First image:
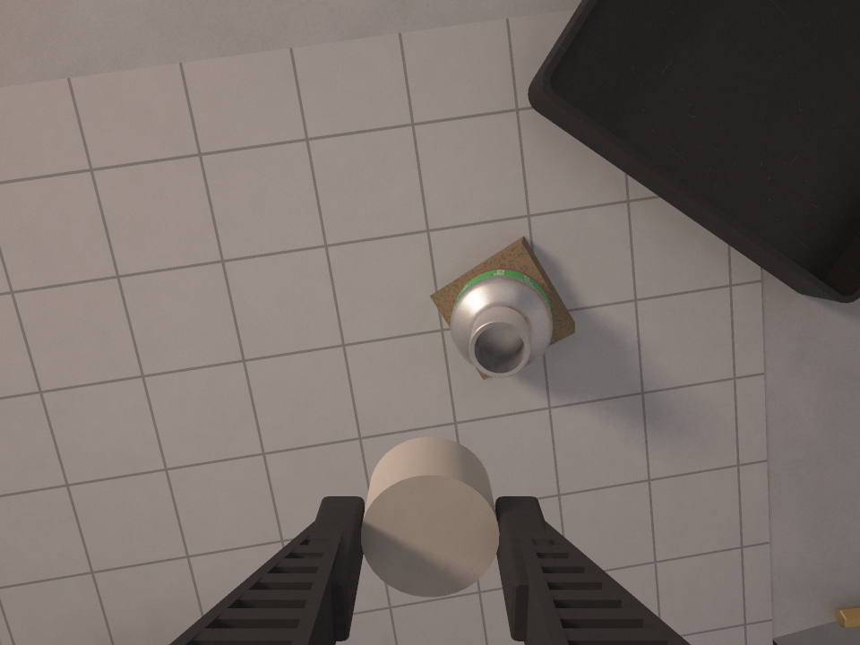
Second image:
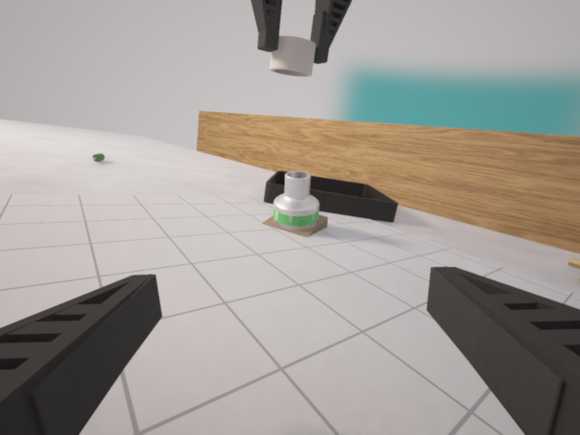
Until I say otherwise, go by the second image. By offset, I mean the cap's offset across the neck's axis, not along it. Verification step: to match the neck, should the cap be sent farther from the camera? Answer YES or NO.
YES

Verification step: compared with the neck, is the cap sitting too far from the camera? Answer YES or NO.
NO

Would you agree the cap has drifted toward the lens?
Yes

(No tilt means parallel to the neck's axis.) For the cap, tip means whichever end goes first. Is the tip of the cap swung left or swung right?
It's swung left.

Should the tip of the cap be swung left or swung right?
It should be swung right.

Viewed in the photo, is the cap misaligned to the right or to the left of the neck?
Left

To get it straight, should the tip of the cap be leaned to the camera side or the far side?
Lean it 7° to the far side.

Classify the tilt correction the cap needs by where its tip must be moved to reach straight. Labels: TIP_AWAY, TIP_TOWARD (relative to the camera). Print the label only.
TIP_AWAY

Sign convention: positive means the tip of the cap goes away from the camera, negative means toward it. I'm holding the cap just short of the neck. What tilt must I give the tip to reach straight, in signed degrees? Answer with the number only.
7
